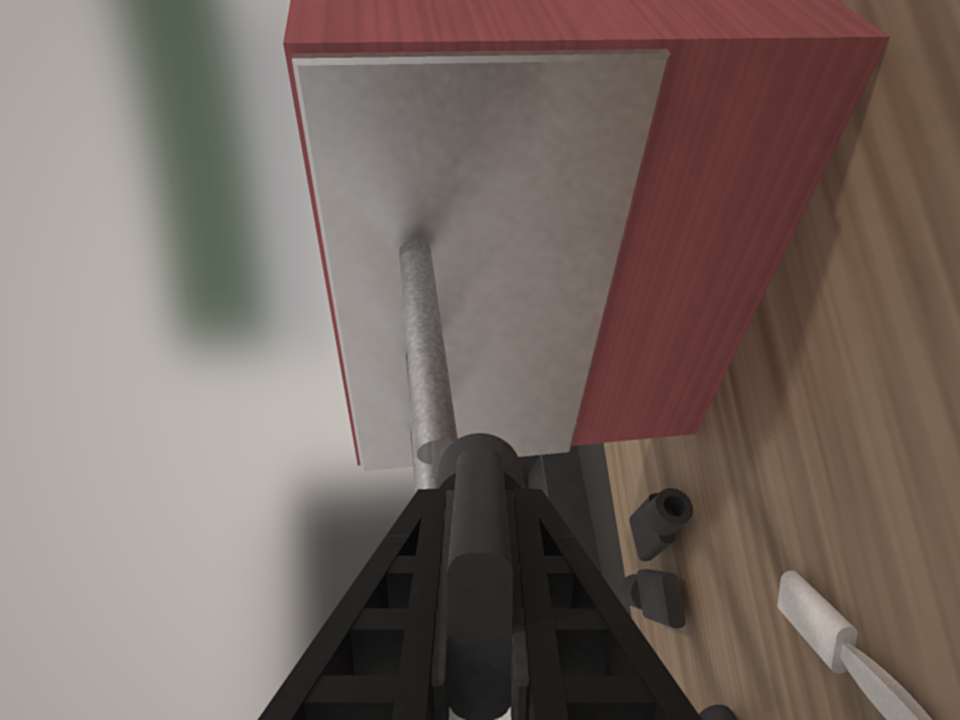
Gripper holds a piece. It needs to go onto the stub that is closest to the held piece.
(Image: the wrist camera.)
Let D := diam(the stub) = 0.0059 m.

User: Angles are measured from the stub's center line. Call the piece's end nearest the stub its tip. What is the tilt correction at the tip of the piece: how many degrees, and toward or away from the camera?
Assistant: 35° toward the camera

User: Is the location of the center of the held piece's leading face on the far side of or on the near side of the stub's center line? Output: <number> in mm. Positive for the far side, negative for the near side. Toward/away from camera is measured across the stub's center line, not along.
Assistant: 0.5

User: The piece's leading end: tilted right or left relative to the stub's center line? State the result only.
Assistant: right

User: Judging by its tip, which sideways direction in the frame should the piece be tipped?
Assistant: Left

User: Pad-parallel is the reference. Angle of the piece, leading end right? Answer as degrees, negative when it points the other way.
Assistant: 0
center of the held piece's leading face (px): (480, 471)
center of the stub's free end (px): (438, 452)
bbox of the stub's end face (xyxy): [416, 439, 459, 464]
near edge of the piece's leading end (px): (477, 432)
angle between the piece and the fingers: 8°
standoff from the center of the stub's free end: 3.6 mm
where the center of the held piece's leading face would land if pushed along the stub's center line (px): (476, 449)
